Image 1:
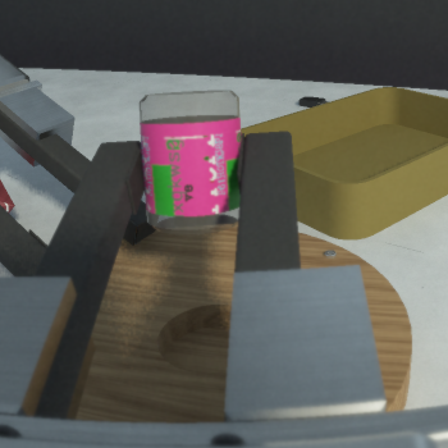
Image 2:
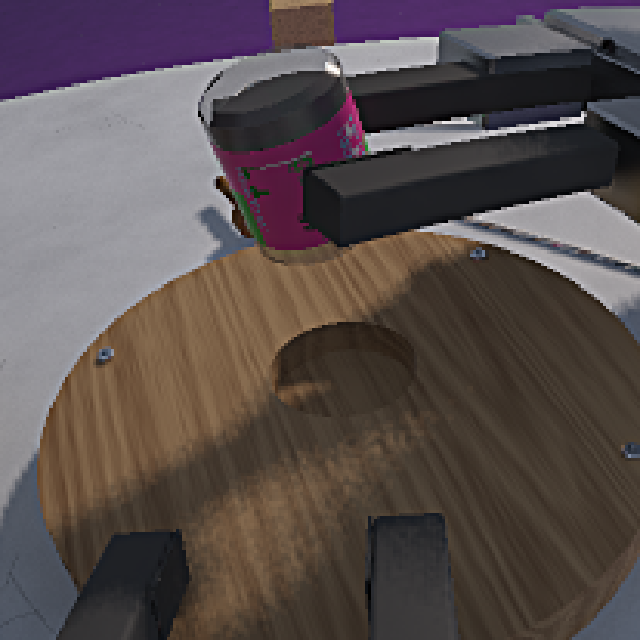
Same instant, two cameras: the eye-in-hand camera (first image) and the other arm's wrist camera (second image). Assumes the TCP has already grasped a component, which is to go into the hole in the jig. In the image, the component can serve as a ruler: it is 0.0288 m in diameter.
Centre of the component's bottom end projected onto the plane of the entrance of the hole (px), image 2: [338, 369]
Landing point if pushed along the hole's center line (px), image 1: [212, 333]
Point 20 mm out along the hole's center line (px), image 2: [336, 300]
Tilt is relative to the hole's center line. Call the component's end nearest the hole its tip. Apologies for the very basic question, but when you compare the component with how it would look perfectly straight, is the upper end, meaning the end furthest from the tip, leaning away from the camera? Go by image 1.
Yes
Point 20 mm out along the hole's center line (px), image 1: [204, 285]
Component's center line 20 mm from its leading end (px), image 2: [293, 151]
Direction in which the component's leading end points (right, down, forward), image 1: [0.04, 0.99, 0.11]
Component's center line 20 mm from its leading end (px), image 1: [192, 156]
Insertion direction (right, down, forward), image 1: [0.05, 0.94, 0.33]
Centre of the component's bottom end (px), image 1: [196, 223]
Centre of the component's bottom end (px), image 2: [322, 226]
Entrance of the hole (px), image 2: [343, 366]
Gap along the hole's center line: 40.8 mm
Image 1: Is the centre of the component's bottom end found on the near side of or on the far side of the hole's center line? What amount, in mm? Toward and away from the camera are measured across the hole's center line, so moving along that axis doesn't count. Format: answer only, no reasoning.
1.6 mm to the far side
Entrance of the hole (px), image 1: [212, 336]
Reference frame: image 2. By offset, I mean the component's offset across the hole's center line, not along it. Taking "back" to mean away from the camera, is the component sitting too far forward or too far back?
too far forward
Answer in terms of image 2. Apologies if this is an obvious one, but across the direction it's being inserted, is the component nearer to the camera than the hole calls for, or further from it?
nearer
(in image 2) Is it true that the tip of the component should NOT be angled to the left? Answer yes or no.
no
